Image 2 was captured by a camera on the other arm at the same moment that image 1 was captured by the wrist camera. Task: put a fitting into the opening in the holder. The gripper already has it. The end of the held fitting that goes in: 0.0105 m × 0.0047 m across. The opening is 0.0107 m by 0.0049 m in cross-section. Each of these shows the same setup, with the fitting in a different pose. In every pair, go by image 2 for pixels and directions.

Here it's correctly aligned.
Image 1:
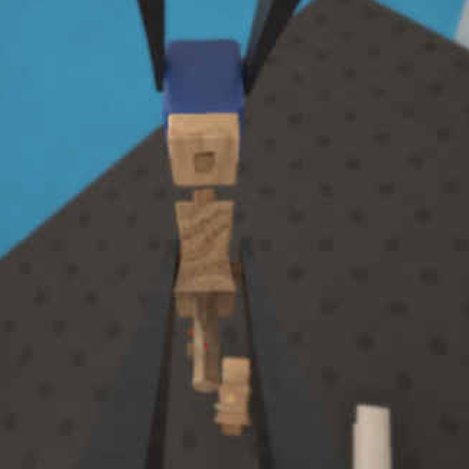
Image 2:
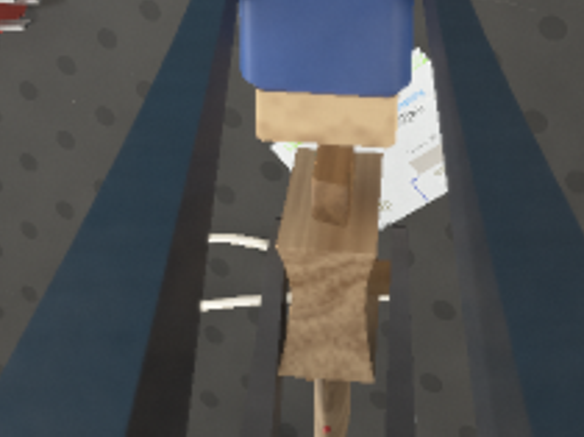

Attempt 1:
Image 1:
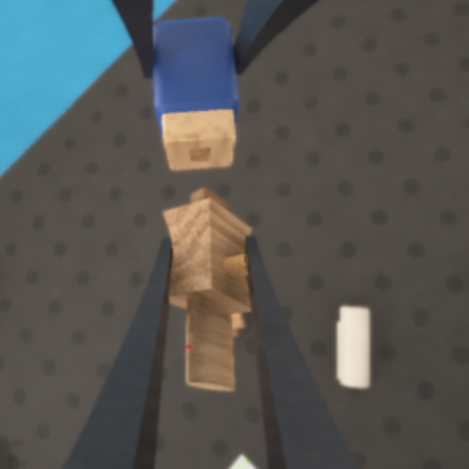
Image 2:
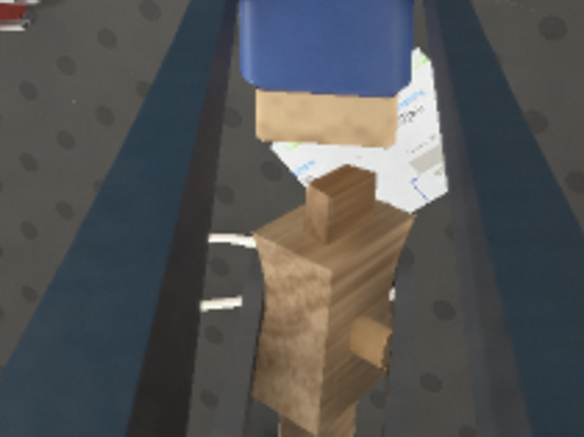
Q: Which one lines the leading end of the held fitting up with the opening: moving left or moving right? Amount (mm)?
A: Left, 1.0 mm

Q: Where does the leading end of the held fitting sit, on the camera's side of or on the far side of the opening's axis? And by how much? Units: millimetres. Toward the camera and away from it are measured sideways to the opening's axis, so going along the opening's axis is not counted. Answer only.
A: Camera's side, 1.8 mm
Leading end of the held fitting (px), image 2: (341, 179)
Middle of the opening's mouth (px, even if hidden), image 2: (333, 91)

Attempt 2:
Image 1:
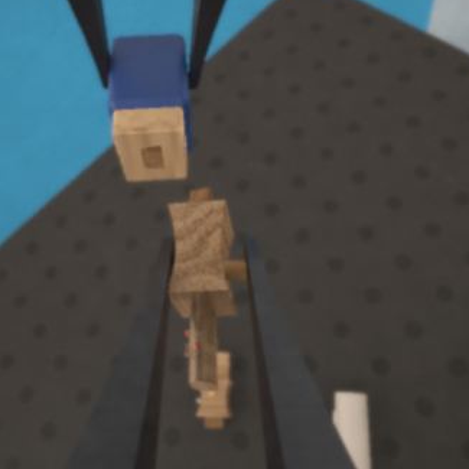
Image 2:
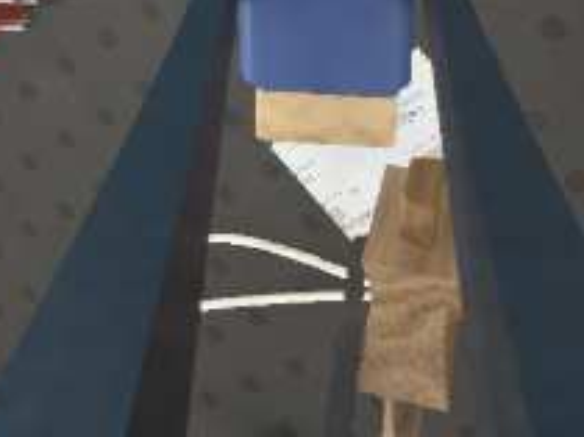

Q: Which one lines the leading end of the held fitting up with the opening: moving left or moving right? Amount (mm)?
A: Left, 11.5 mm

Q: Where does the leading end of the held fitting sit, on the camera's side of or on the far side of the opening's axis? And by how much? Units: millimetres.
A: Camera's side, 0.4 mm
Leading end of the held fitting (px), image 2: (424, 180)
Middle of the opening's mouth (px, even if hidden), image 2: (333, 91)
